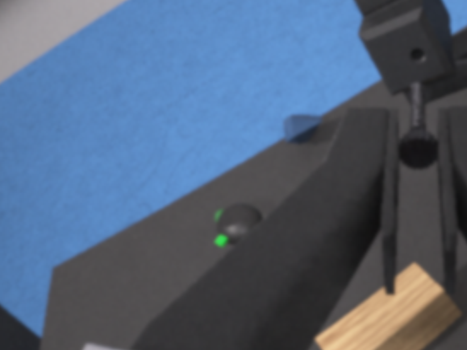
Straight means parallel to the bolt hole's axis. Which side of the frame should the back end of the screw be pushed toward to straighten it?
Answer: Left

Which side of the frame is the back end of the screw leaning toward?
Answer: Right

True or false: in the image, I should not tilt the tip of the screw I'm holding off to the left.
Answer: True

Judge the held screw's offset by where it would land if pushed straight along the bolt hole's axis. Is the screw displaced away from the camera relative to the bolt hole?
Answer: No
